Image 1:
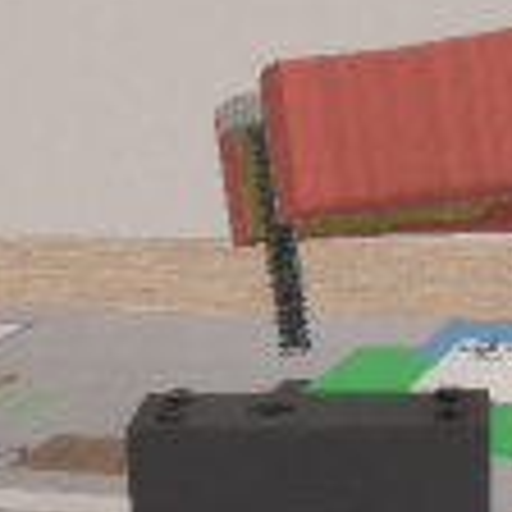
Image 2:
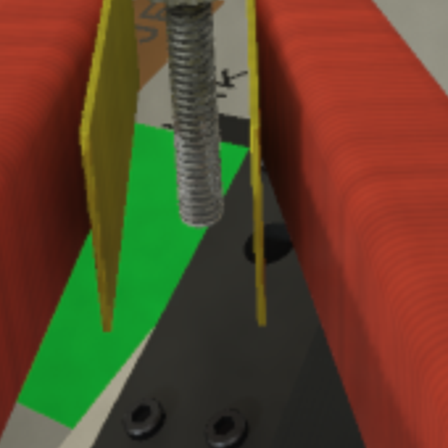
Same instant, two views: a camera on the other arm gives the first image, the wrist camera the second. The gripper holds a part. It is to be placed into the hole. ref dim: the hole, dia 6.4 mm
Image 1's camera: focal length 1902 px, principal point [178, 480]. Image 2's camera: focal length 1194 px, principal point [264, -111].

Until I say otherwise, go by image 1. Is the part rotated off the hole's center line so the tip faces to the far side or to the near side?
Near side

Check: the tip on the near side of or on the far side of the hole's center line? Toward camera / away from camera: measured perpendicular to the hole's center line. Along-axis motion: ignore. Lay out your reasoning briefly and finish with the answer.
Image 1: tip at [296, 353], hole at [271, 409]
Image 2: tip at [201, 213], hole at [270, 243]
Let g be the gap along the axis, d the offset away from image 1's camera, and s the offset to the right in image 1
s ≈ 3.7 mm
In image 1 it looks 7.3 mm out along the axis: 0.97 g + 0.25 d = 7.3
In image 2 it looks -5.6 mm across the axis (right is positive): 0.83 d - 0.55 s = -5.6
Solving: g = 8.6 mm, d = -4.3 mm
Answer: Near side

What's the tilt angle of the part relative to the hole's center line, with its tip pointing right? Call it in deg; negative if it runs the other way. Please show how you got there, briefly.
Tip at [296, 353]
10 mm back along its center line: [286, 279]
If it were straight, that would be at [294, 279]
The difference has a component of 8.1 px left
At about 7.55 px/mm, that's 8.1 / 7.55 = 1.1 mm
Its top leans asin(1.1 / 10) = 6° that way, so its tip points right
Answer: 6
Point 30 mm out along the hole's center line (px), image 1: [263, 190]
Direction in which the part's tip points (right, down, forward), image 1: [0.14, 0.99, 0.00]
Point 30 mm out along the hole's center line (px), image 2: [178, 37]
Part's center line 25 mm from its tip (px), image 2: [189, 21]
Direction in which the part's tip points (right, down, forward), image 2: [0.03, 0.90, 0.44]
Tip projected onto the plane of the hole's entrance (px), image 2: [227, 268]
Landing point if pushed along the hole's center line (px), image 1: [298, 416]
